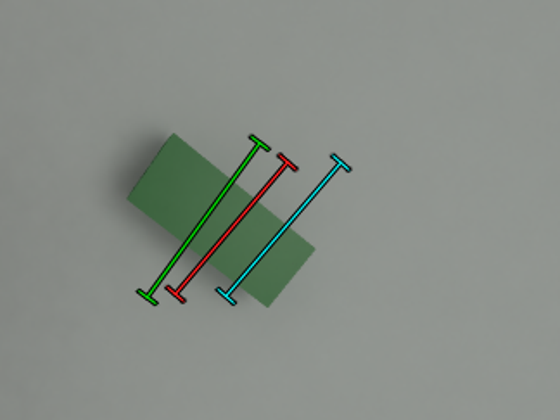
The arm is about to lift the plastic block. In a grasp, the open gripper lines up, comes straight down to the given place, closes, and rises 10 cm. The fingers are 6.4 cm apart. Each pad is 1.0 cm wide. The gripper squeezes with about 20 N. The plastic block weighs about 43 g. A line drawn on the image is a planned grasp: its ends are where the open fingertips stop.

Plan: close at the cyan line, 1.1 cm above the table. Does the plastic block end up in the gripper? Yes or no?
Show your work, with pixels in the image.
Open fingertips: (226, 296) and (340, 162)
Way in: clear.
The fingers overlap it by 1.6 cm from their tips.
Width at the pads: 3.0 cm
Once gripped, the pads press on it about 10° from head-on.
Weight: about 43 g
Center of mass: (217, 222), 2.2 cm horizontally from the middle of where it's gripped
The pads can hold that.
Answer: Yes
